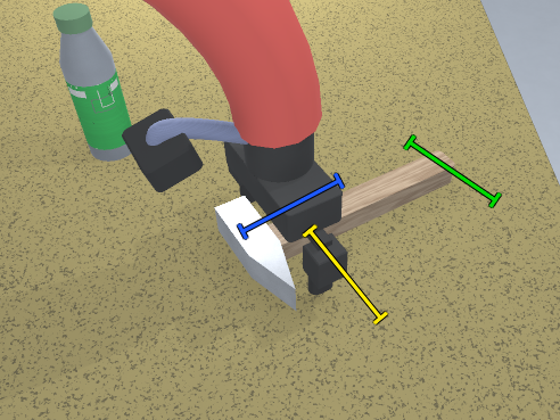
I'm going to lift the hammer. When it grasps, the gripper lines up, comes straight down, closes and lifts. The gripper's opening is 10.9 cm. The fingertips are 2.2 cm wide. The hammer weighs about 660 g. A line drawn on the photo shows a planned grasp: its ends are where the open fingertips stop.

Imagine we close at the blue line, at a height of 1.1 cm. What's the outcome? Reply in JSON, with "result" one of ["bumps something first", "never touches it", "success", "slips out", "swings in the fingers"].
{"result": "bumps something first"}
